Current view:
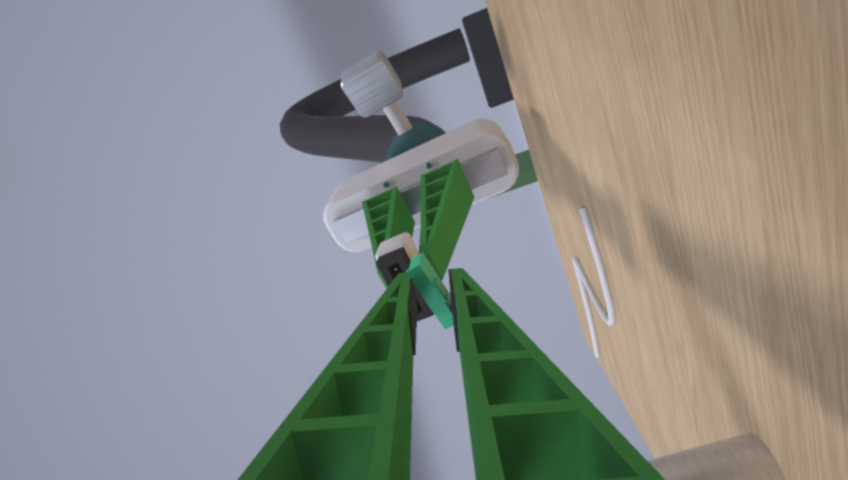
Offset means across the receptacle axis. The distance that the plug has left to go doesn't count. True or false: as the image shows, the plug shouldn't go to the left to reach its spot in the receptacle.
False

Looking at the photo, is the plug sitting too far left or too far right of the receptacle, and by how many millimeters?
Too far right, 12 mm

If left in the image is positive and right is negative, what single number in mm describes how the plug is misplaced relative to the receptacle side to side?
-12 mm

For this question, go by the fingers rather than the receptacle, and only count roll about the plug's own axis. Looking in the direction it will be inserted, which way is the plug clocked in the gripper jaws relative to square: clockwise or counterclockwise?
Counterclockwise

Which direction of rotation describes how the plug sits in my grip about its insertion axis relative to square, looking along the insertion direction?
Counterclockwise

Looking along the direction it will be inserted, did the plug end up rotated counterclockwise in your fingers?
Yes

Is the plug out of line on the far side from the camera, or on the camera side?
On the camera side, 16 mm.

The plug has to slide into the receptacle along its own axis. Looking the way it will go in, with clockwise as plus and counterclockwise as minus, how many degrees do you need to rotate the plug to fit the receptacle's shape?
+7°
